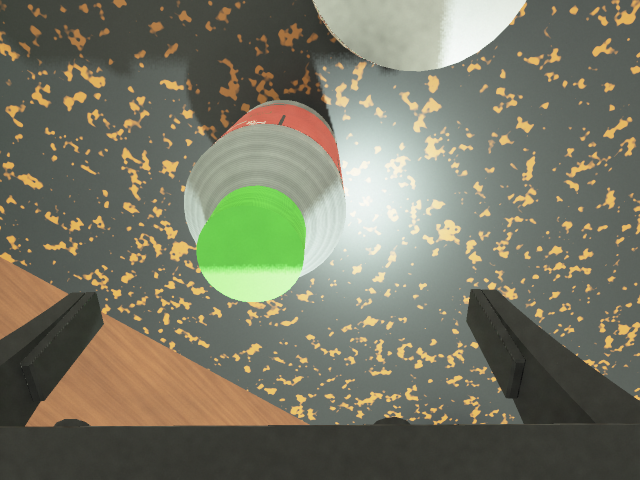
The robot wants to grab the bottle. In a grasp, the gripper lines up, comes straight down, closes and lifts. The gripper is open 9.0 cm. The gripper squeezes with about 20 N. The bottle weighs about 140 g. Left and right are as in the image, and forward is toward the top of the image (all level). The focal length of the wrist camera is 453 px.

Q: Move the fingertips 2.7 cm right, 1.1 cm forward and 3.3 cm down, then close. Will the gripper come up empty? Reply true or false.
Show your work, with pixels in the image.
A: Open fingertips: (231, 217) and (529, 214)
Their height above the table: 9.0 cm
Way in: a finger hits the bottle at (216, 262).
Answer: true

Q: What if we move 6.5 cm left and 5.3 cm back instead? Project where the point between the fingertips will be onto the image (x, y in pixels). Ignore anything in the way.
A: (68, 460)

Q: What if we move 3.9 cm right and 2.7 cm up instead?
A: (478, 382)

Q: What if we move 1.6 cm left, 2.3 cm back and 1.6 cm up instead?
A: (214, 424)

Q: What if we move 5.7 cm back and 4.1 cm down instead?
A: (297, 377)
